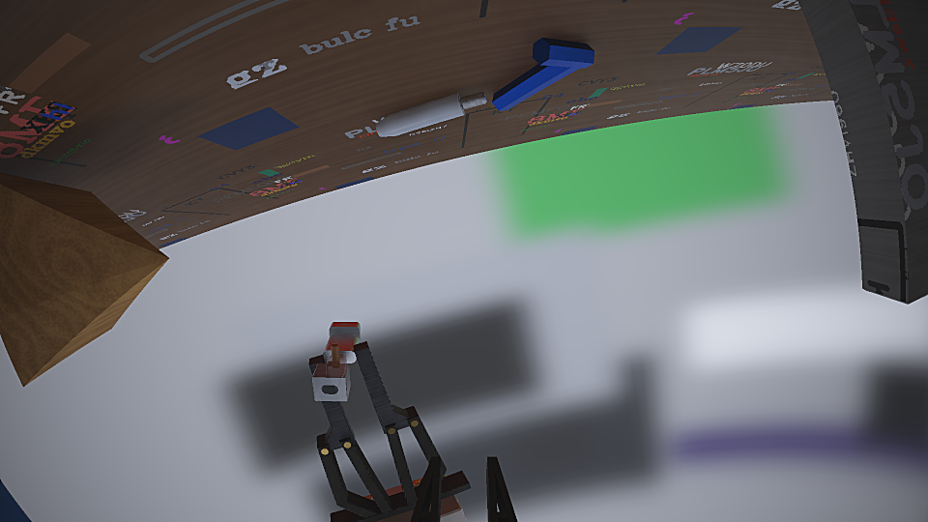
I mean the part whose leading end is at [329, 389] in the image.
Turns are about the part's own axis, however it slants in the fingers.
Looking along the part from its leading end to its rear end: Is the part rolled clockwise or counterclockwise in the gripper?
Clockwise

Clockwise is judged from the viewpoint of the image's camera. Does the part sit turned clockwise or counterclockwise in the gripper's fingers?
Clockwise

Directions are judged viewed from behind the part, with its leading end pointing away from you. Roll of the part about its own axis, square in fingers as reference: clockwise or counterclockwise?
Counterclockwise
